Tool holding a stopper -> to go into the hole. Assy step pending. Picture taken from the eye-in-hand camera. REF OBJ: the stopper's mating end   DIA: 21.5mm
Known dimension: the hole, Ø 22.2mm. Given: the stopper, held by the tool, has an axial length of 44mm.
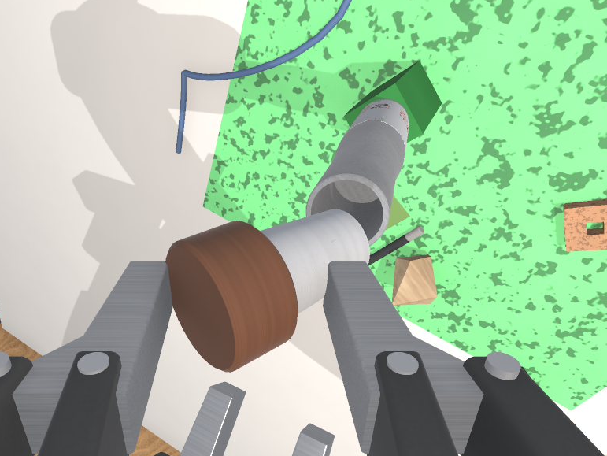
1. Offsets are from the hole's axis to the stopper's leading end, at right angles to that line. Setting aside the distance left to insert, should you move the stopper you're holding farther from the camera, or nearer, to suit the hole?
Farther

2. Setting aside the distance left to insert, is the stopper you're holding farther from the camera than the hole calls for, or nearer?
Nearer

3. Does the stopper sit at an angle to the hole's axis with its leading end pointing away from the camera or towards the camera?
Towards

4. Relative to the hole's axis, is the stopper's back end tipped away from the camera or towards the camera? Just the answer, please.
Away

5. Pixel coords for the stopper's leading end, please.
[341, 243]

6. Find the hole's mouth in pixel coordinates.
[346, 214]

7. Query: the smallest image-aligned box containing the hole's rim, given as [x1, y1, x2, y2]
[311, 180, 383, 246]

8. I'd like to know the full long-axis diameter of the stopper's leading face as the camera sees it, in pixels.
72 px

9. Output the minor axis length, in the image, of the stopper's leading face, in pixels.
48 px

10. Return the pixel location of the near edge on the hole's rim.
[358, 181]

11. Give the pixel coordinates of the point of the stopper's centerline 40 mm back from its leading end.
[212, 302]

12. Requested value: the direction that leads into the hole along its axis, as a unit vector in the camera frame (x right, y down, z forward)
[0.33, -0.44, 0.84]

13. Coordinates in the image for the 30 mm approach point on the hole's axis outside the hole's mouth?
[329, 255]

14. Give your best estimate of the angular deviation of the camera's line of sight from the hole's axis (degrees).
22°

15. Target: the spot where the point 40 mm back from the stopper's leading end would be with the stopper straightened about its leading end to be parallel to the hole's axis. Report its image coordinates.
[308, 330]

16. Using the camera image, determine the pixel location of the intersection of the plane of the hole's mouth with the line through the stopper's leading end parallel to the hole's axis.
[353, 211]

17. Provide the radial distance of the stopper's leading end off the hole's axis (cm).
0.3 cm
